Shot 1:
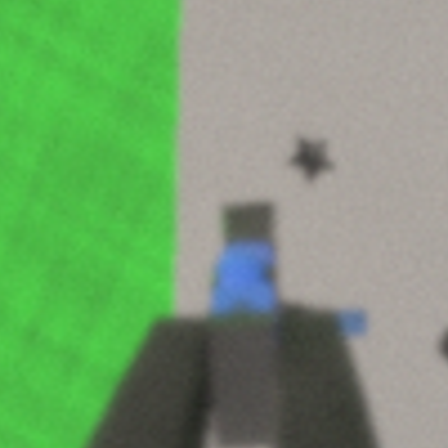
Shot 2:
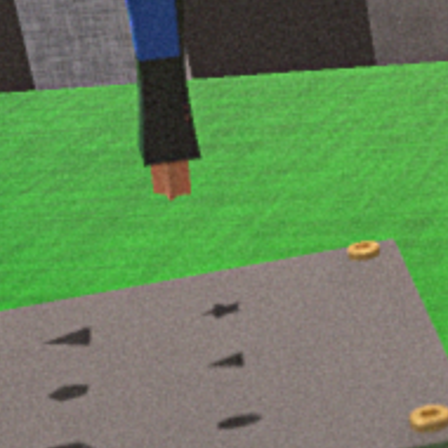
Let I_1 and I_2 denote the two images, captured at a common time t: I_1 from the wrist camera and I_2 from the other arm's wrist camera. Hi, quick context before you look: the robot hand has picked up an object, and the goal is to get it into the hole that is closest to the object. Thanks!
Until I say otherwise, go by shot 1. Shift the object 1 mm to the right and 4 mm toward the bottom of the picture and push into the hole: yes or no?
No. That move goes the wrong way. Tilt the object's back end 21 degrees to the left and 4 degrees toward the bottom of the picture, pivoting on its leading end. Twist it 6 degrees clockwise, as seen from its back end. Move the object 1 mm to the right and 4 mm toward the top of the picture. Then push it straight in.
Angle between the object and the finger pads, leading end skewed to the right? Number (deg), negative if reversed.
-2
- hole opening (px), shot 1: (311, 158)
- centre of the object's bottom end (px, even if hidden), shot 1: (250, 225)
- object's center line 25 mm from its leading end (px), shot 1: (248, 277)
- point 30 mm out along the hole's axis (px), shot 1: (221, 221)
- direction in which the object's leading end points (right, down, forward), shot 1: [-0.05, -0.32, 0.95]
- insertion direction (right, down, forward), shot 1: [0.31, -0.38, 0.87]
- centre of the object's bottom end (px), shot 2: (173, 190)
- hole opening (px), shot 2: (223, 310)
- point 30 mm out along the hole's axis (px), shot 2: (183, 117)
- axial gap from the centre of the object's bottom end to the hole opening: 19 mm
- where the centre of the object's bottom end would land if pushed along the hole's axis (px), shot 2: (199, 313)
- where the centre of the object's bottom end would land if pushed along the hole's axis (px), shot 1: (305, 184)
